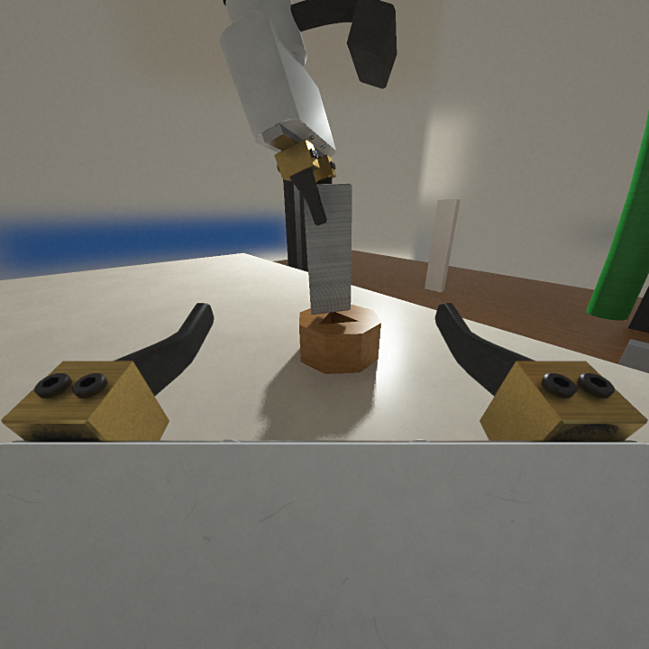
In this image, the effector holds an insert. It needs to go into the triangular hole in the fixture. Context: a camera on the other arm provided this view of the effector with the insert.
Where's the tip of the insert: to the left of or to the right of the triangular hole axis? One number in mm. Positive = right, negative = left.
-8.3
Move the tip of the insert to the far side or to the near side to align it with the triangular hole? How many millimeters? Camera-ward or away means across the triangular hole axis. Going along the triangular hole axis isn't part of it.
Can't tell exactly from this view: somewhere between 12.0 mm to the near side and 0.0 mm. A closer look or another angle would help.
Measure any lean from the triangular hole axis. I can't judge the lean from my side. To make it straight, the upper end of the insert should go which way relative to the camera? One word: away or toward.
away
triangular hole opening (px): [336, 318]
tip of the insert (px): [328, 308]
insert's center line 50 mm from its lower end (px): [327, 260]
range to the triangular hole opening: 28.3 cm
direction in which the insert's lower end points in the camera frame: [0.04, 0.88, 0.48]
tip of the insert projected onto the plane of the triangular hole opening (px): [328, 316]
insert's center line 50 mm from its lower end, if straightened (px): [328, 259]
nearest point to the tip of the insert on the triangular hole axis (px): [336, 309]
